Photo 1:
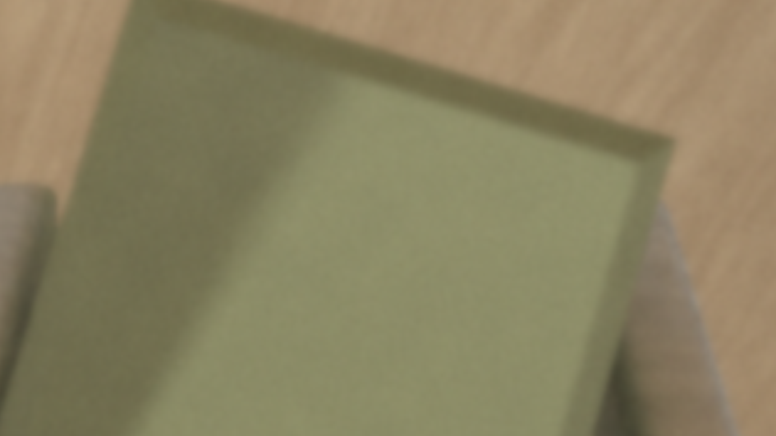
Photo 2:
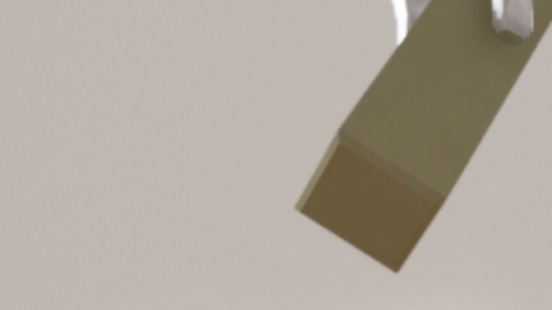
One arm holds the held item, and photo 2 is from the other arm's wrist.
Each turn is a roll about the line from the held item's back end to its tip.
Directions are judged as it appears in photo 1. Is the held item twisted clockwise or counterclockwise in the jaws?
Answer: Clockwise
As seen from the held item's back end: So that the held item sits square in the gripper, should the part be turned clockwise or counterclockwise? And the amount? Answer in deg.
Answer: 16.3 deg counterclockwise
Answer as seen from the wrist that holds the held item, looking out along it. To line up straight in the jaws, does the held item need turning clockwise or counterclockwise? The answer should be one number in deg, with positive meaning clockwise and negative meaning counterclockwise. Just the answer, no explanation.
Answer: -16.3
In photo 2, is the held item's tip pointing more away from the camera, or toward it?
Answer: Toward
